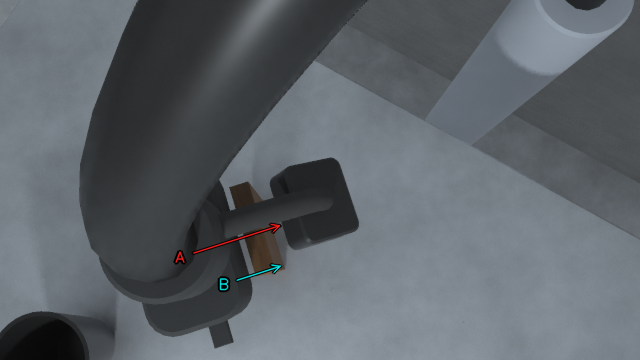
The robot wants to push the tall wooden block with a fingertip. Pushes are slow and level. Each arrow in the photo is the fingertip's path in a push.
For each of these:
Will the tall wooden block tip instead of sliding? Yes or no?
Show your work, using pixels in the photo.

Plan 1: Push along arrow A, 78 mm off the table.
Center of mass: (260, 233)
Path: (193, 253) to (279, 225)
The push is 78 mm up, and the edge of the base is 6 mm past the center of mass.
Tipping takes table friction over about 0.1, and most tables have more.
Answer: Yes
